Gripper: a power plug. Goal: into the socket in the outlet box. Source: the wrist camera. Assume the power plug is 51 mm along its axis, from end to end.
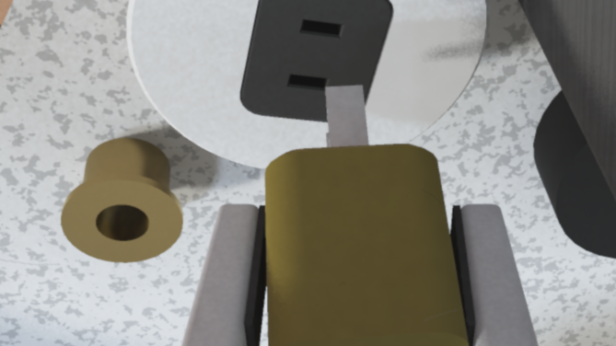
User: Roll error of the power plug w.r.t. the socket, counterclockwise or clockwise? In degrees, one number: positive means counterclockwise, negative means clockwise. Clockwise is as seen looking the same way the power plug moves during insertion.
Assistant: 13.6

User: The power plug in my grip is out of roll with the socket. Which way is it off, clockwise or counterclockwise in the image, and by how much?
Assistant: Counterclockwise, by 13.6°.

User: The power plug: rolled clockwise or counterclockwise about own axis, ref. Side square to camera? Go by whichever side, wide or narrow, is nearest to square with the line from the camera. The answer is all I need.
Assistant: Clockwise

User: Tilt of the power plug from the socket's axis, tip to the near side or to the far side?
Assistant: Near side

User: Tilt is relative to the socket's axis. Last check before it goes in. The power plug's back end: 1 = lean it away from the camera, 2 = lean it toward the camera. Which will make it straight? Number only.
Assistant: 2

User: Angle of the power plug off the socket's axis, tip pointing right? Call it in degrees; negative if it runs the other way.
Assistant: 3.7

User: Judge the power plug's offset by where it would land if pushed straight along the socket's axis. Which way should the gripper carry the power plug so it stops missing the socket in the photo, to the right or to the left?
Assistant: It should carry it to the left.

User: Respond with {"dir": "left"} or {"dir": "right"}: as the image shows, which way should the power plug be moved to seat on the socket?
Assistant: {"dir": "left"}
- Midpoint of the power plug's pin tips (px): (343, 110)
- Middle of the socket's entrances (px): (315, 56)
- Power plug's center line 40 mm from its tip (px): (362, 319)
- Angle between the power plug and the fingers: 14.3 deg
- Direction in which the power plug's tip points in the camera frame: [-0.08, -0.77, 0.63]
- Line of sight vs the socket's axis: 36.1 deg
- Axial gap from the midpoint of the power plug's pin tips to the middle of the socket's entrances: 16.9 mm
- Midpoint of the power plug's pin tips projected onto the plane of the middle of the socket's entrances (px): (333, 54)
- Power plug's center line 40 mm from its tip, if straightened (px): (375, 288)
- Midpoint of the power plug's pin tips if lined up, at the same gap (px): (323, 112)
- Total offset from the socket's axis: 3.5 mm
